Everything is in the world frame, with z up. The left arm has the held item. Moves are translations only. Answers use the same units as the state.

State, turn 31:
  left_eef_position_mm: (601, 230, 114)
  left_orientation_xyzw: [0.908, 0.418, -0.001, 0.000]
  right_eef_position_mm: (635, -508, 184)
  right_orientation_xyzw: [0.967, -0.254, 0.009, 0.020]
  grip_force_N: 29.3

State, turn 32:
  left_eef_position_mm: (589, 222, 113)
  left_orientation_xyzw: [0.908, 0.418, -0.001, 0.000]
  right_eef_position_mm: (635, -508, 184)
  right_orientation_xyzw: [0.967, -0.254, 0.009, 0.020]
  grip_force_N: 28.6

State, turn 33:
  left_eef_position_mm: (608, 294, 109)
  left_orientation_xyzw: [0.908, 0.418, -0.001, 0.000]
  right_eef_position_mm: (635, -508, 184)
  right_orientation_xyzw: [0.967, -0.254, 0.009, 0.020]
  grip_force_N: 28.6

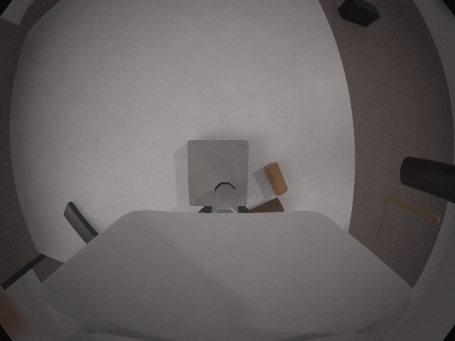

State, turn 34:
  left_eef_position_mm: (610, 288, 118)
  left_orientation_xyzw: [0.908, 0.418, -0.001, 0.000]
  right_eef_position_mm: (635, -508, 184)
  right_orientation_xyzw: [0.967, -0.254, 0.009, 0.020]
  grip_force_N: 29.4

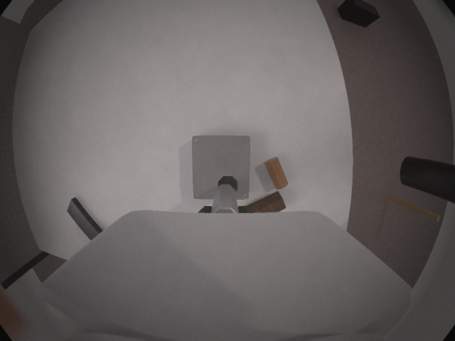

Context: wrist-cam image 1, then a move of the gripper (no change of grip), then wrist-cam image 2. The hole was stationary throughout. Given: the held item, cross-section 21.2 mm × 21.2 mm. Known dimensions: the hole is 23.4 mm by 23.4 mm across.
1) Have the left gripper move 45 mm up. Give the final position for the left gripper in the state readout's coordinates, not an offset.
(610, 288, 163)
